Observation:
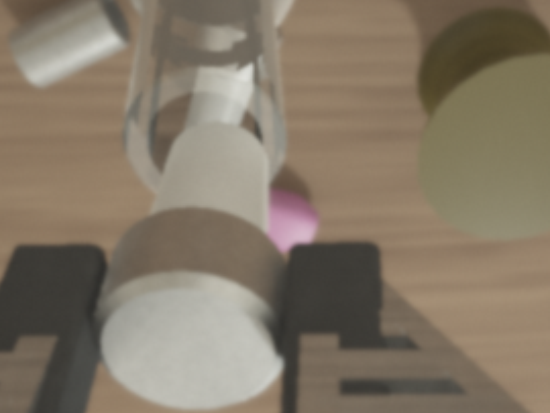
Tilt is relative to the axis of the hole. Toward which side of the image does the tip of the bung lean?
Right

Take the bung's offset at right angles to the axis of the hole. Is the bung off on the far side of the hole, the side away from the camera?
Yes

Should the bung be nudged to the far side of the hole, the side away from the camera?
No

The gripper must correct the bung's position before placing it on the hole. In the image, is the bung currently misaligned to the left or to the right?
To the right
